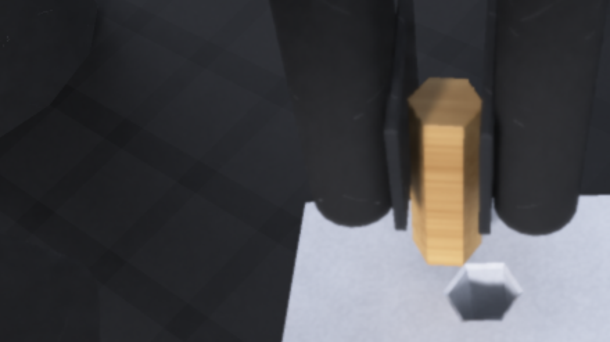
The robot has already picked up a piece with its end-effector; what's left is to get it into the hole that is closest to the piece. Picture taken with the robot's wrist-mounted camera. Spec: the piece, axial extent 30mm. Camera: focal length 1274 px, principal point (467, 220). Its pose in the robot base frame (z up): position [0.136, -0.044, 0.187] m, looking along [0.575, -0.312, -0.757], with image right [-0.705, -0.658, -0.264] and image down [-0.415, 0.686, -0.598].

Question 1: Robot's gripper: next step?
Tilt the piece's rear end 6° left, pivoting on its tip. Move the piece 3.8 mm right and 7.3 mm closer to the camera. Then guide it straight in.
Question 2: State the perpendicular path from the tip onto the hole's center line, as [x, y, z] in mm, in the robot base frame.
[-8.1, 1.6, -0.8]
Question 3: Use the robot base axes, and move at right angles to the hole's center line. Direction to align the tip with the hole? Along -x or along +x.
-x
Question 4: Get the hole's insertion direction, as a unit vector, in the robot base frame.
[0.12, 0.10, -0.99]
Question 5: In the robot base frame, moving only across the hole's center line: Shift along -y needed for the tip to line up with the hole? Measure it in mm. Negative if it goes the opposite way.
-1.6
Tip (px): (447, 242)
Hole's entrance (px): (482, 291)
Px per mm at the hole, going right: 6.9
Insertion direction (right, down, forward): [0.11, 0.61, 0.79]
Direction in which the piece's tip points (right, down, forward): [-0.01, 0.61, 0.79]
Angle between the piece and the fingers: 9°
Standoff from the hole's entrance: 3.7 mm
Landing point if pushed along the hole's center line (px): (450, 256)
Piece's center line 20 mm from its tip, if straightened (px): (429, 153)
